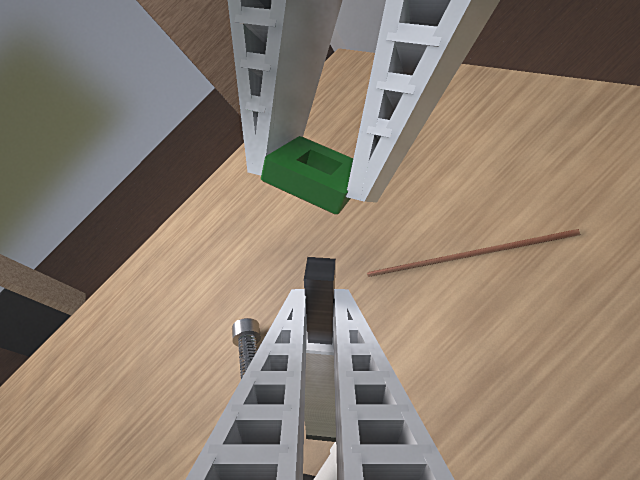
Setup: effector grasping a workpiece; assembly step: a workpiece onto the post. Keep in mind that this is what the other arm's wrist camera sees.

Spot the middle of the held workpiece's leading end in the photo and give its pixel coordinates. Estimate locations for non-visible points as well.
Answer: (313, 182)
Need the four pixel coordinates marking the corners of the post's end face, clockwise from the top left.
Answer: (307, 256), (335, 258), (333, 281), (303, 279)
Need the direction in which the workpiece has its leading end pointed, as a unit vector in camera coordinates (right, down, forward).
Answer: [-0.27, 0.77, 0.57]
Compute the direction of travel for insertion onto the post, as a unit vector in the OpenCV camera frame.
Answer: [0.01, 0.70, 0.71]
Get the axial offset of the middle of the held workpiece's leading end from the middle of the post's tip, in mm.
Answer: 21.4
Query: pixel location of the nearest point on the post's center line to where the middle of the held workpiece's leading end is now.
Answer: (318, 197)
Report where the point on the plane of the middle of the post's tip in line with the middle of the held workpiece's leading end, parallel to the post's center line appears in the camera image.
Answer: (315, 254)
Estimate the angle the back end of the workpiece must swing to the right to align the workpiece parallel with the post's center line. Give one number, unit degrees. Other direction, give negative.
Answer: -16.4
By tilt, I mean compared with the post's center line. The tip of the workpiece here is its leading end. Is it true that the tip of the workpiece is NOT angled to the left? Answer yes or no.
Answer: no
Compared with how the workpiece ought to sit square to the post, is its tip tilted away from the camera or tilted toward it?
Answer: Toward it
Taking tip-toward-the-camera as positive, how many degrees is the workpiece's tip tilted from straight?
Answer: 8.5 degrees
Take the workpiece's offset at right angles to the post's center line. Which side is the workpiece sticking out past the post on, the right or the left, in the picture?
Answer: left
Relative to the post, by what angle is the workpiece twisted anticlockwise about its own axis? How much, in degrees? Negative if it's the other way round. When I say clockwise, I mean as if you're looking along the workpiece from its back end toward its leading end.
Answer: -17.3
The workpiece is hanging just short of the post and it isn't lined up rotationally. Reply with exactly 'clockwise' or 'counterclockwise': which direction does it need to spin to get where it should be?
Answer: counterclockwise
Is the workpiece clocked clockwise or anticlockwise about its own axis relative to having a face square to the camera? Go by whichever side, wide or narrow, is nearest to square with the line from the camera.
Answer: clockwise
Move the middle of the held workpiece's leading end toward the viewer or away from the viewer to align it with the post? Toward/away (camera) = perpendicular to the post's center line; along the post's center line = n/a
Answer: toward
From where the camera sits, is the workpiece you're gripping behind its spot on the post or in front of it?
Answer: Behind
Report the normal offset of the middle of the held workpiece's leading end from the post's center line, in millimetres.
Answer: 4.7
